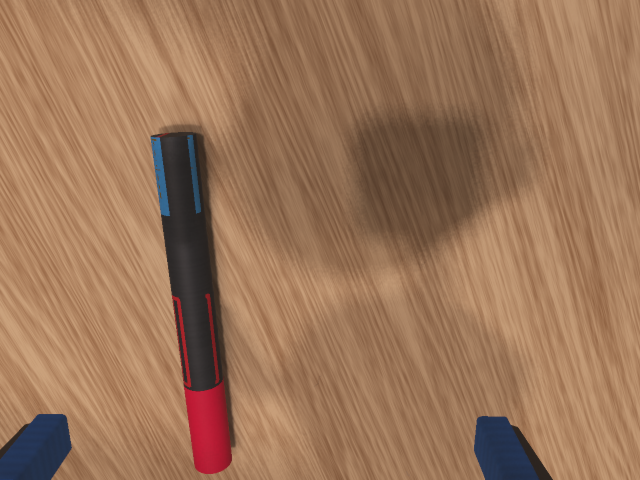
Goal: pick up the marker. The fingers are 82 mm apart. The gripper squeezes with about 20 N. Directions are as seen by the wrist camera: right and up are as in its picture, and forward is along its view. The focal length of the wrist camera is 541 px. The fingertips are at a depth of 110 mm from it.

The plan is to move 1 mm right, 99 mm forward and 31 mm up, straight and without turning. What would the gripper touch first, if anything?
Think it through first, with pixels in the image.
Path of the gripper's tip: (271, 432) to (296, 260)
Height above the table: 110 mm to 7 mm
After 94 mm, a finger hits the marker at (182, 259).
Answer: The marker

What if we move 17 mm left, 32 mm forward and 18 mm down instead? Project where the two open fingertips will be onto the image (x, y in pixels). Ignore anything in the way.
(63, 455) and (375, 457)
